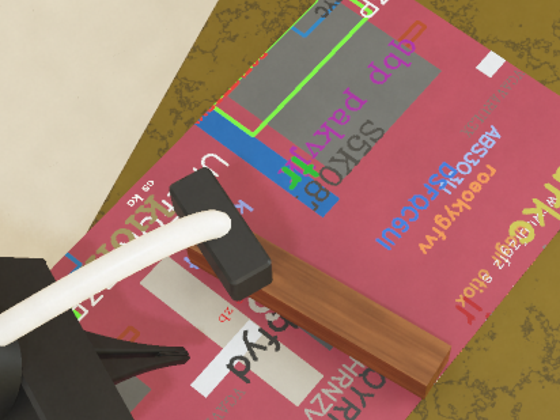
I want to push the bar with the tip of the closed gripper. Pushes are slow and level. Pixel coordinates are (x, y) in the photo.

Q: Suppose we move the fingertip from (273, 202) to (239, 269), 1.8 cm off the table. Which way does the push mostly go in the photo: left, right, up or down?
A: down

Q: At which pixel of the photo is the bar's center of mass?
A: (316, 303)

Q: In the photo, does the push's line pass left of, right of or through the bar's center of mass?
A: Left of it

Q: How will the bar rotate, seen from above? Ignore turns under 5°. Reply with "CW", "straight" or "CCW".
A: CCW
